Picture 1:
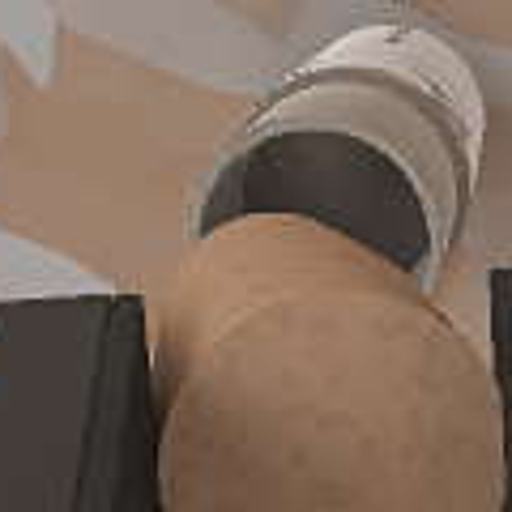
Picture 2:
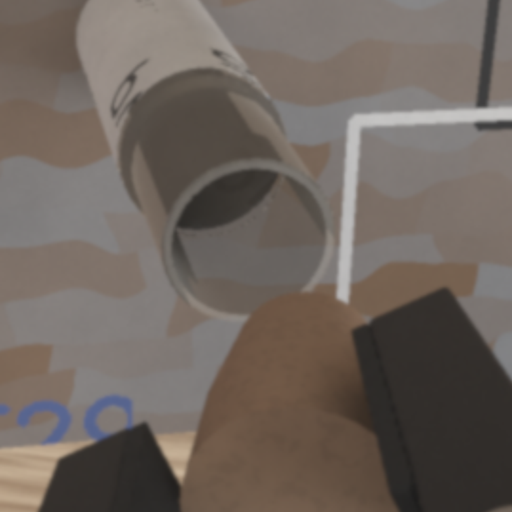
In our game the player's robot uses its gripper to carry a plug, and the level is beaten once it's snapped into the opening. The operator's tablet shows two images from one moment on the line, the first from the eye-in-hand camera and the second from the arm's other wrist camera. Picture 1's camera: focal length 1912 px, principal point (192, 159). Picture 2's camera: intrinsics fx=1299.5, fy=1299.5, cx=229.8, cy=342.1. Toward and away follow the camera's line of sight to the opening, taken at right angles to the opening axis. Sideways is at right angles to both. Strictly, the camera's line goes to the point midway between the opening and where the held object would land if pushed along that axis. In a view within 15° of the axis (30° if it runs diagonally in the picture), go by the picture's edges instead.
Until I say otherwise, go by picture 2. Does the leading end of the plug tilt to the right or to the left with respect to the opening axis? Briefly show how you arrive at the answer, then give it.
Leading end at (306, 355)
30 mm back along its center line: (296, 495)
If it were straight, that would be at (376, 491)
The difference has a component of 73.0 px to the left
At about 9.6 px/mm, that's 73.0 / 9.6 = 7.6 mm
Its tail end leans asin(7.6 / 30) = 15° that way, so its leading end points to the right
So: right
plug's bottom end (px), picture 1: (270, 315)
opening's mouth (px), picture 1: (313, 244)
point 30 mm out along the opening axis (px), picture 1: (275, 306)
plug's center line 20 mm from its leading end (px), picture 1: (308, 399)
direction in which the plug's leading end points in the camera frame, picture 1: [-0.10, -0.23, 0.97]
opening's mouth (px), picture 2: (249, 243)
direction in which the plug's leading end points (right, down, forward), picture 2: [0.09, -0.48, 0.88]
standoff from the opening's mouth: 34.3 mm
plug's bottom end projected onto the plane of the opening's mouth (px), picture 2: (249, 244)
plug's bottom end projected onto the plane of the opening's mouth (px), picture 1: (314, 243)
